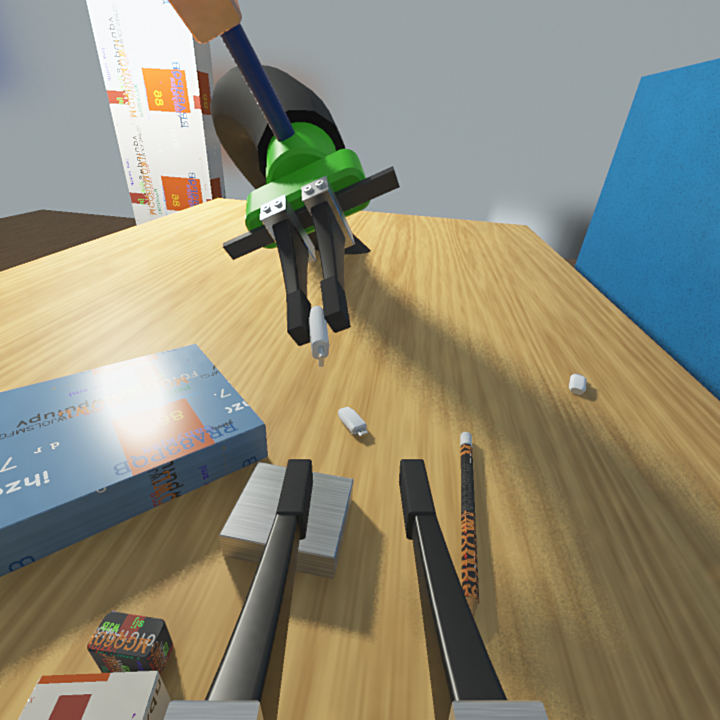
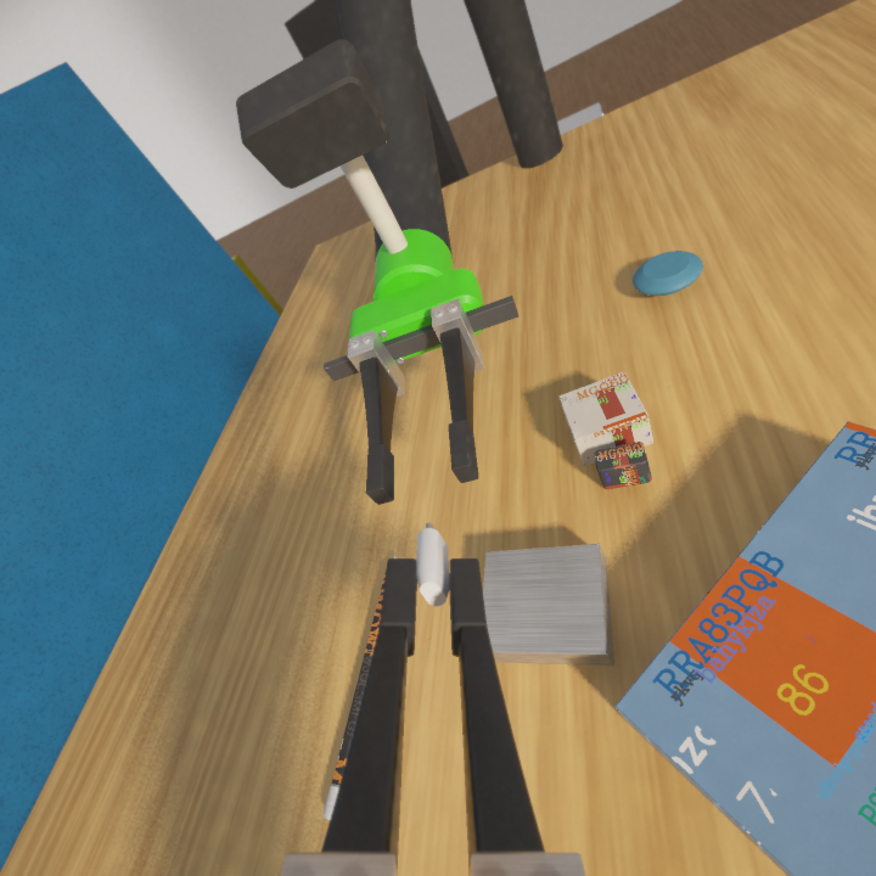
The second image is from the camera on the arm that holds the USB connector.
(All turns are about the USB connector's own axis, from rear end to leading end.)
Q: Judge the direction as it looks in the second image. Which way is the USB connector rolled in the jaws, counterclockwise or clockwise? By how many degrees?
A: Counterclockwise, 28°
